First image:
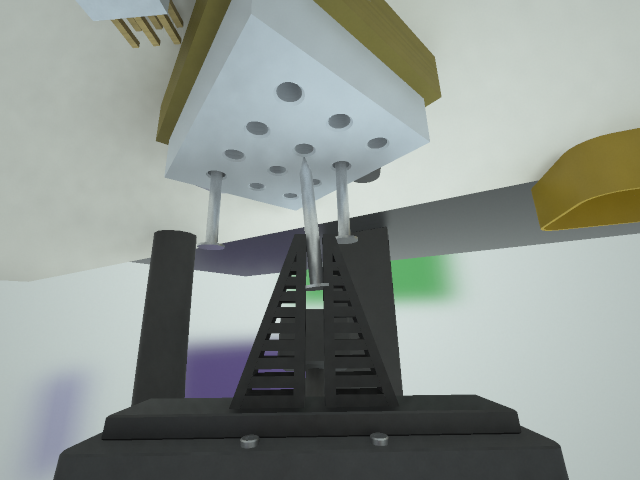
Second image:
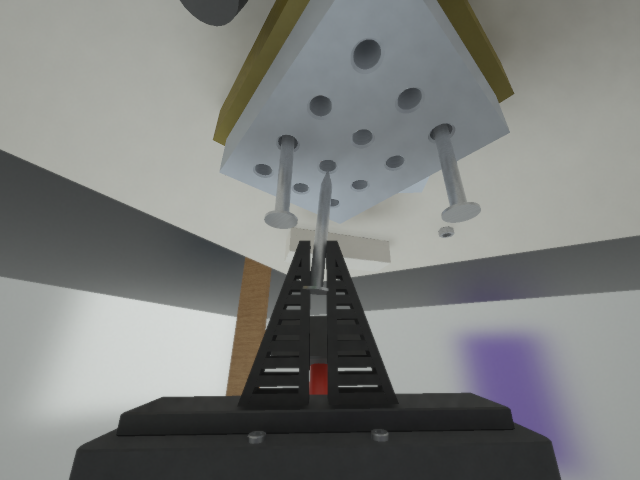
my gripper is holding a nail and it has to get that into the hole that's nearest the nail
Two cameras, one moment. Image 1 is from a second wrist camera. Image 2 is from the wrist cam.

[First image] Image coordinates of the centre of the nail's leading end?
[304, 157]
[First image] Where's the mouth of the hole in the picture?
[304, 150]
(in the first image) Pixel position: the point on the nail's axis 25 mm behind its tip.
[309, 211]
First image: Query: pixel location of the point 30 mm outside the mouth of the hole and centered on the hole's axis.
[304, 217]
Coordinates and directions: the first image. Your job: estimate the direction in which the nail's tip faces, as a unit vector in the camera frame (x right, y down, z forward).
[-0.11, -0.95, 0.30]
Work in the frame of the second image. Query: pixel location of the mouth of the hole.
[327, 167]
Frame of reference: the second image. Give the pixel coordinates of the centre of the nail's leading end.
[327, 171]
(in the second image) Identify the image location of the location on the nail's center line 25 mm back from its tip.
[322, 219]
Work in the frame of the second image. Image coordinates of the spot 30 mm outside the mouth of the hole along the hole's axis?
[327, 223]
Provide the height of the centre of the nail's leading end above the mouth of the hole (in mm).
3
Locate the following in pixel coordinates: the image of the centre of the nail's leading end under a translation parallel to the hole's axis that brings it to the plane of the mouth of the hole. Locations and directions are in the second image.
[327, 166]
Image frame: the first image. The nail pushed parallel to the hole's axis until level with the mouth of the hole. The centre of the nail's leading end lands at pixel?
[304, 151]
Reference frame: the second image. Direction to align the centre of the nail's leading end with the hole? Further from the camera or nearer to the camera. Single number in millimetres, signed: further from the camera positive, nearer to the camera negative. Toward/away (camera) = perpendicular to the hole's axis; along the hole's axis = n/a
1
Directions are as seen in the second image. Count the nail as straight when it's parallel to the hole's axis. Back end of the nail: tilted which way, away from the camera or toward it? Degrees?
Away from the camera, 3°
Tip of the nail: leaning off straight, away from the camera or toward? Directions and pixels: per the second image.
Toward
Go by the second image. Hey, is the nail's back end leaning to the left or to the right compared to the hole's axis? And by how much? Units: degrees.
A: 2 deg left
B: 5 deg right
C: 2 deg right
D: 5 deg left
D
